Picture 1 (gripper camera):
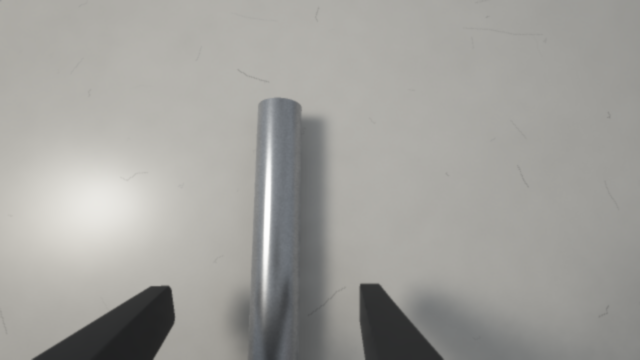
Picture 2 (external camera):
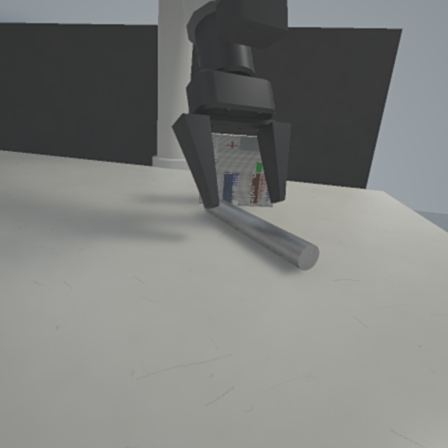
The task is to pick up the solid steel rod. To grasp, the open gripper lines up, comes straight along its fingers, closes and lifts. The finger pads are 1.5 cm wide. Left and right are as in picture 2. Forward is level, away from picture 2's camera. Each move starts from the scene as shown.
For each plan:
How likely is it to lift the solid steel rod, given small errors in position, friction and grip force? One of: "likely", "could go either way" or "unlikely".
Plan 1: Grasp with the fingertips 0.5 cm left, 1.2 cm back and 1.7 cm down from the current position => likely
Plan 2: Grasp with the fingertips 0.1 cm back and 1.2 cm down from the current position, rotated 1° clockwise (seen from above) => could go either way
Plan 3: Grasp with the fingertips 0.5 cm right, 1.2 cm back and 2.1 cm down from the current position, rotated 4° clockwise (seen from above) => likely
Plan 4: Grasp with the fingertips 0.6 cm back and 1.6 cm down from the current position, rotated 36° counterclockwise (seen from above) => unlikely
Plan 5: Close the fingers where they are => unlikely
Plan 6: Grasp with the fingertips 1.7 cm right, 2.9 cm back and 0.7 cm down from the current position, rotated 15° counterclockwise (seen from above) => unlikely
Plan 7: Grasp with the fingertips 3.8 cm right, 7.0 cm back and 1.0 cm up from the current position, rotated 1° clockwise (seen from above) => unlikely
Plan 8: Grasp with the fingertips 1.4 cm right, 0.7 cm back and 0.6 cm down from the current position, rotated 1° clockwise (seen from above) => unlikely
